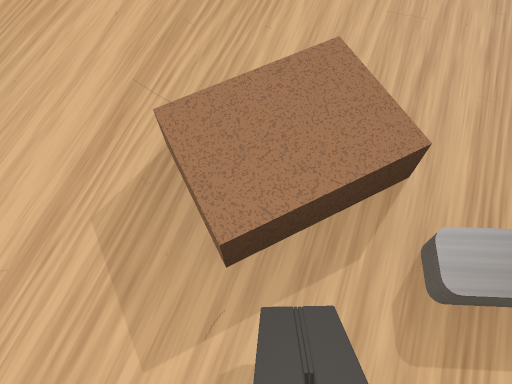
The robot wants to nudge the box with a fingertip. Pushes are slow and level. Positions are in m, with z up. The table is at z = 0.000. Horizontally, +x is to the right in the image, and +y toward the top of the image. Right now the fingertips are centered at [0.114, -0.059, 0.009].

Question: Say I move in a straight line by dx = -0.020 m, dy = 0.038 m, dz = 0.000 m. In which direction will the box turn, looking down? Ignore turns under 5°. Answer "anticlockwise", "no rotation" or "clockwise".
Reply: clockwise
